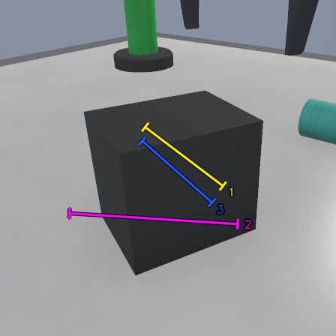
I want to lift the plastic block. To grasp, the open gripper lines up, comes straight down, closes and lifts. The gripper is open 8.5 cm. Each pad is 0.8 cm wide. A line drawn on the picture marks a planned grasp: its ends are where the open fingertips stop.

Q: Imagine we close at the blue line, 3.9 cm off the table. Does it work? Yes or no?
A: Yes
